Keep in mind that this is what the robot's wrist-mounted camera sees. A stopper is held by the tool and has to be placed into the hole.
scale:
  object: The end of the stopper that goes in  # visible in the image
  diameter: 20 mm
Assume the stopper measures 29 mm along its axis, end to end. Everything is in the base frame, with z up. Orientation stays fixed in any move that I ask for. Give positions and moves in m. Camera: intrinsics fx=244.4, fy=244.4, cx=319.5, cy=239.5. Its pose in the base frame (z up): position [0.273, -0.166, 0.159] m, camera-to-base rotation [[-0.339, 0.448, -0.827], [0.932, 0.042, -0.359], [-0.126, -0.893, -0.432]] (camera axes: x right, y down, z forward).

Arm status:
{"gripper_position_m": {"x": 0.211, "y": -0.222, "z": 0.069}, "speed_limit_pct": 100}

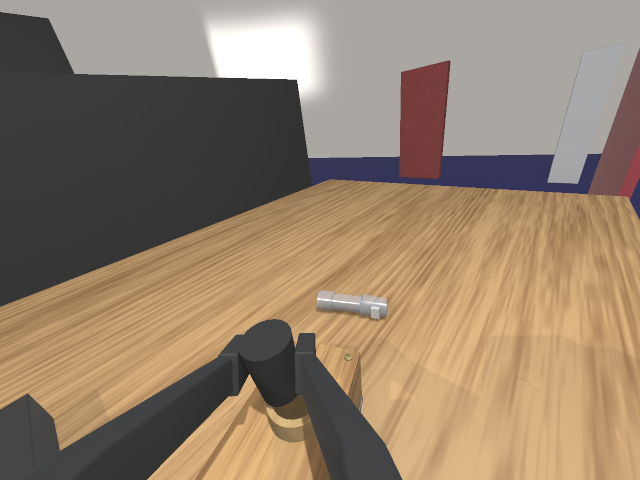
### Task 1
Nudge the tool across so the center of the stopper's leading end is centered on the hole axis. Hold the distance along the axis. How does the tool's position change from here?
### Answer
{"x": 0.000, "y": 0.006, "z": 0.000}
